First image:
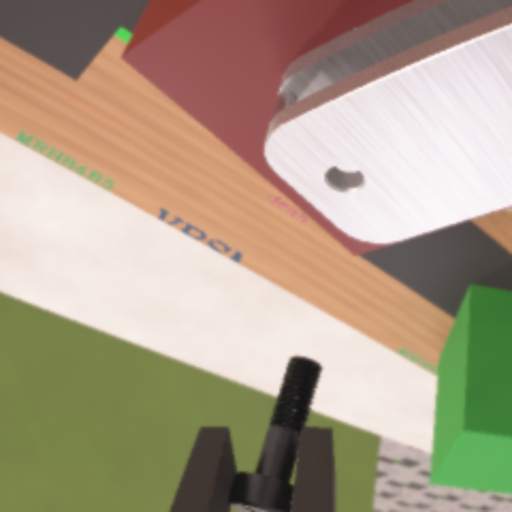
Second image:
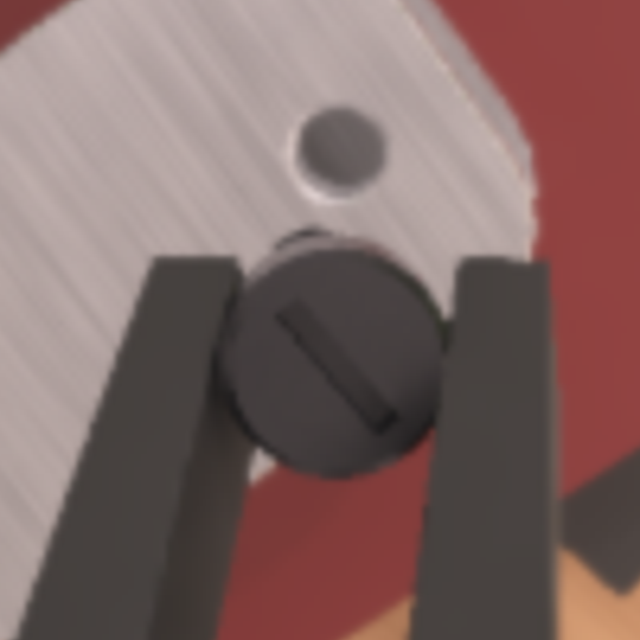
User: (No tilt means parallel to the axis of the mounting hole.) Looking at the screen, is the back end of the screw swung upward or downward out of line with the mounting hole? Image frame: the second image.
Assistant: upward
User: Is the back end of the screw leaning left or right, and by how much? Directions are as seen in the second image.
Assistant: Right, 8°
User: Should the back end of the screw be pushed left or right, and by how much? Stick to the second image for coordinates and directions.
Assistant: Left, 8°
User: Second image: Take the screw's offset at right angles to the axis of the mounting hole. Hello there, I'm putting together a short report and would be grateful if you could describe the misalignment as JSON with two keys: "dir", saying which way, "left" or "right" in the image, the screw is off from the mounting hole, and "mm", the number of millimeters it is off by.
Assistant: {"dir": "right", "mm": 2}
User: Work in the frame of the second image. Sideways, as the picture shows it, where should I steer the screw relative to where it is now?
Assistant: Further left
